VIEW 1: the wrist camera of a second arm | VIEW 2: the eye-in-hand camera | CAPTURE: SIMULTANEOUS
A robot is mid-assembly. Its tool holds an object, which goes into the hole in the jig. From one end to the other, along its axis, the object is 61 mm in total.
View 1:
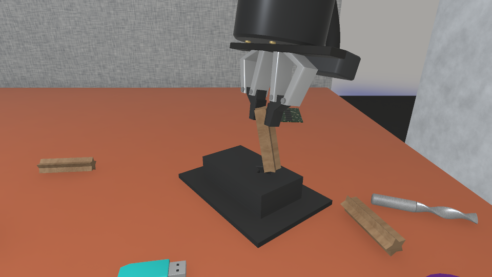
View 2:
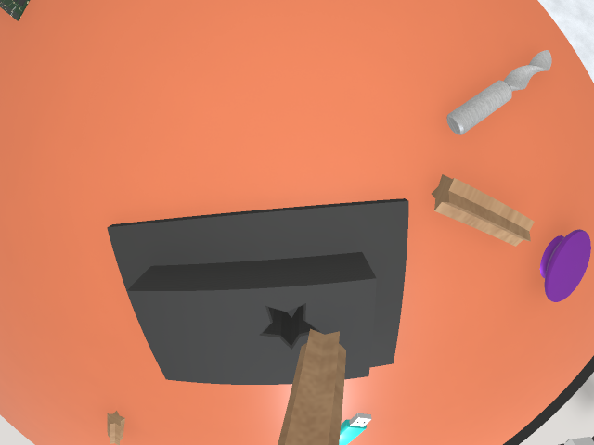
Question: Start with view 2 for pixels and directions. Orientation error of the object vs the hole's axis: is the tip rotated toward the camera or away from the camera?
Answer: toward
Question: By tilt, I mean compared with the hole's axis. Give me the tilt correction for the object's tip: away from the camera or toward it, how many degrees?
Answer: Away from the camera, 5°
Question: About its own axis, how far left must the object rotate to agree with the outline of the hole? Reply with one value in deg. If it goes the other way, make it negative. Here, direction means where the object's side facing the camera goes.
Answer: 4
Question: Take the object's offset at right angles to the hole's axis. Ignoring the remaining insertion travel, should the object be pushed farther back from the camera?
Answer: No.
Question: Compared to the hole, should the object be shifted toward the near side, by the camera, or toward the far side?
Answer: Toward the near side, 4.3 mm.
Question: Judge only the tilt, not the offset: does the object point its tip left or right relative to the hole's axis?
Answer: right
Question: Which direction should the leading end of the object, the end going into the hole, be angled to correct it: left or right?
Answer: left
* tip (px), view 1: (271, 169)
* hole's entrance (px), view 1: (266, 169)
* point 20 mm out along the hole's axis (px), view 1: (266, 151)
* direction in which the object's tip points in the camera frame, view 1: [0.17, 0.94, 0.28]
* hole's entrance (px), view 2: (288, 326)
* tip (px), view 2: (324, 343)
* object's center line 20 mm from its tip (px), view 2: (317, 385)
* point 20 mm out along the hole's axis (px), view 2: (287, 362)
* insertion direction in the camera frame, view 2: [-0.01, -0.30, 0.95]
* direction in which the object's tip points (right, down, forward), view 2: [0.17, -0.38, 0.91]
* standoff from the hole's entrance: 6.8 mm
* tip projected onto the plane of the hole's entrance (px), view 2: (322, 332)
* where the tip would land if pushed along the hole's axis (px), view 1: (271, 175)
